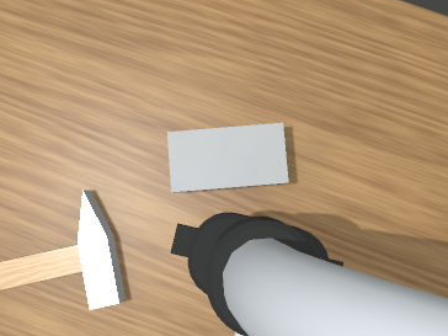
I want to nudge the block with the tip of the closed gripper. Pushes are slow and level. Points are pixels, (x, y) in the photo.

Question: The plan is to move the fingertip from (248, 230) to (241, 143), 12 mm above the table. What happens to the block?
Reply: It slides, and turns counterclockwise by about 35° (seen from above).

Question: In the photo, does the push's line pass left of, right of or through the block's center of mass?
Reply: Right of it

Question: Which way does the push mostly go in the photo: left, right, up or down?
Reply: up
